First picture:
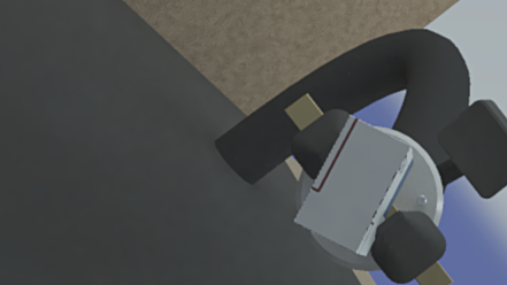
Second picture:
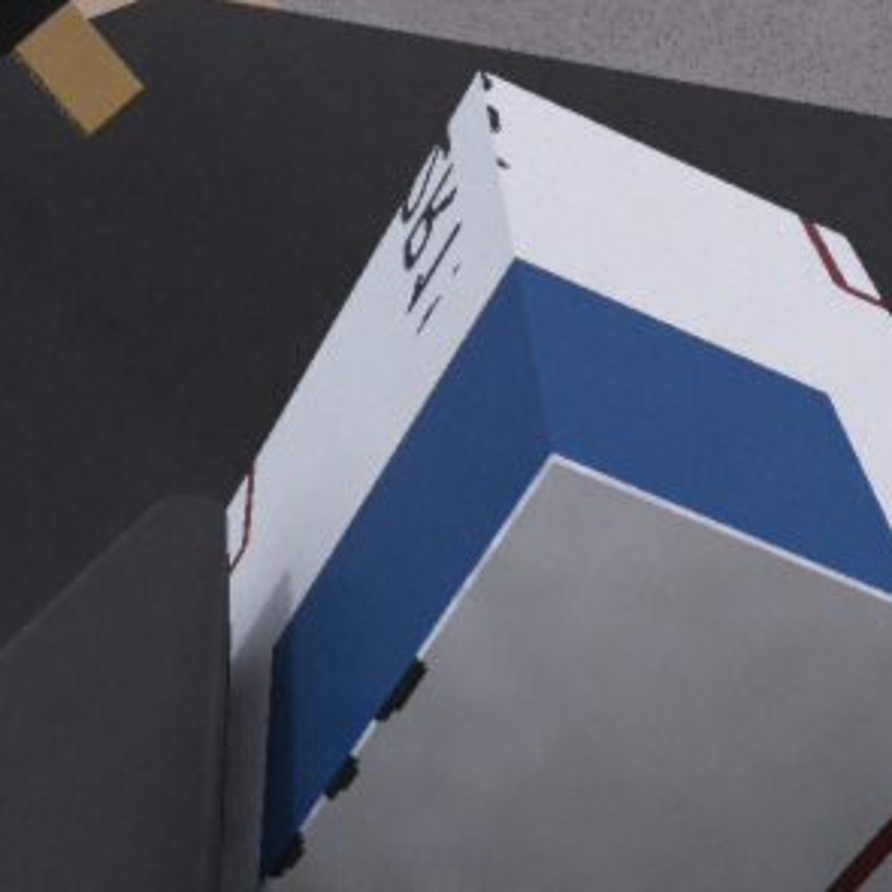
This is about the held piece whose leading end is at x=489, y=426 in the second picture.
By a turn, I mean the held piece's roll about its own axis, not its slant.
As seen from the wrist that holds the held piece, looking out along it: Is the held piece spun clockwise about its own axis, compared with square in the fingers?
yes
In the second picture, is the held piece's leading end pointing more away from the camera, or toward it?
away
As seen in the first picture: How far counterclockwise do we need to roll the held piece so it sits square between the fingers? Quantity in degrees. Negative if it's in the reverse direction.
-25
